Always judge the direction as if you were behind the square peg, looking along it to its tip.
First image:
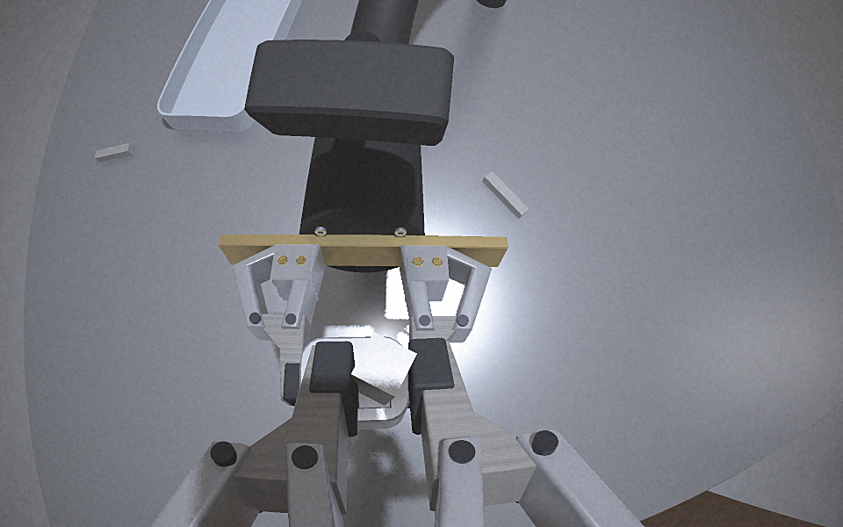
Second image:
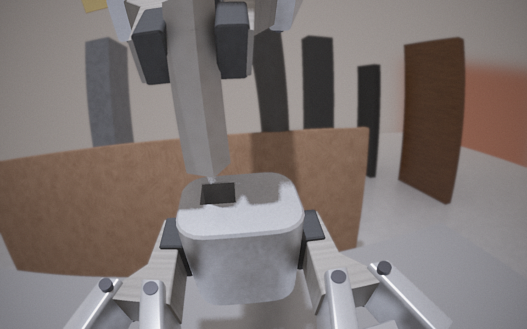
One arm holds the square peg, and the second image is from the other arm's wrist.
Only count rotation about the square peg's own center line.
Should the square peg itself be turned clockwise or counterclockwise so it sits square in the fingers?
counterclockwise
